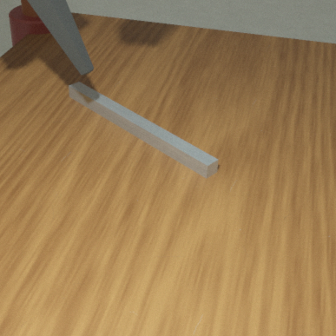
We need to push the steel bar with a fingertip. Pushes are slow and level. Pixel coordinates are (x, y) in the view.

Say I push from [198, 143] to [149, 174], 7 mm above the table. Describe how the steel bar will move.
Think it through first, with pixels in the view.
In the view, it goes mostly left.
The center of mass is at [136, 124].
The push's line passes below the center of mass.
Pushing left, below the center of mass, turns it clockwise.
Answer: It slides, and turns clockwise by about 30° (seen from above).
